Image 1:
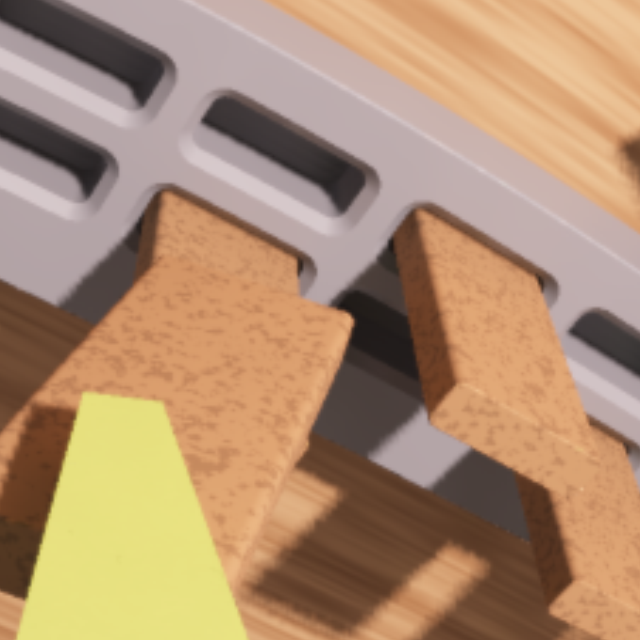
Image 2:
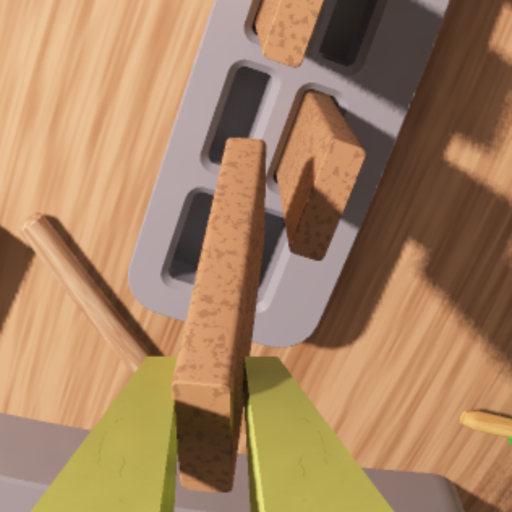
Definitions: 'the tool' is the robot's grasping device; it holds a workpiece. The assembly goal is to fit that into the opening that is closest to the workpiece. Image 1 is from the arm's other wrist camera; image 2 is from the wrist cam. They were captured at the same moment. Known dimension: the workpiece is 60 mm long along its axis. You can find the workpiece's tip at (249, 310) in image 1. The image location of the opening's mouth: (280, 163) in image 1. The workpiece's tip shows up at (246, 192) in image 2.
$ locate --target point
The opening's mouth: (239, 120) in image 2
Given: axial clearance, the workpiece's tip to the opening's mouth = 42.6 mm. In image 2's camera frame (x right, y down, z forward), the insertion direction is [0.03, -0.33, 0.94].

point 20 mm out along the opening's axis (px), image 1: (283, 224)
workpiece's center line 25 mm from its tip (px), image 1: (190, 397)
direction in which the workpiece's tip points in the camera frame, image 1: [0.27, -0.53, 0.80]
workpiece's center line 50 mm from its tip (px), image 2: (213, 389)
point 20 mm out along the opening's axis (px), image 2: (240, 140)
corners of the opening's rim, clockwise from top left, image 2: (238, 65), (275, 77), (240, 174), (205, 163)
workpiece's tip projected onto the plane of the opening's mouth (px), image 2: (244, 138)
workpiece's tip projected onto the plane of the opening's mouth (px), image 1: (249, 164)
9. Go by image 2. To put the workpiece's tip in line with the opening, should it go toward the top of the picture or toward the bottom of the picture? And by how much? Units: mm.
up, 4.5 mm
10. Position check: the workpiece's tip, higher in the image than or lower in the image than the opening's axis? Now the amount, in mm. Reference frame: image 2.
lower, 4.5 mm
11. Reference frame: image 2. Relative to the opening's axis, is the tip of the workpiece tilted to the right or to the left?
right
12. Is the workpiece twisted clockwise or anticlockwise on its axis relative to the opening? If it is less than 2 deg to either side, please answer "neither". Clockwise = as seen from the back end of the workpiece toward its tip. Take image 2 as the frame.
anticlockwise
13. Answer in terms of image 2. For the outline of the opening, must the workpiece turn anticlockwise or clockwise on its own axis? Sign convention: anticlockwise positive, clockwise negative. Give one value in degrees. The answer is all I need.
-18
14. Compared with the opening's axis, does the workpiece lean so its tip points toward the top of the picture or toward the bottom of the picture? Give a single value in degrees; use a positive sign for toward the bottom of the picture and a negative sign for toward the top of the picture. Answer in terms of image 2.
-15
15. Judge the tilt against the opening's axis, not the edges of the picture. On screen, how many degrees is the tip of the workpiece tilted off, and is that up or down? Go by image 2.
15°, up
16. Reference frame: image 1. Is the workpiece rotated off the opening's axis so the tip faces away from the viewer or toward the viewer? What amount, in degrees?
away, 9 deg
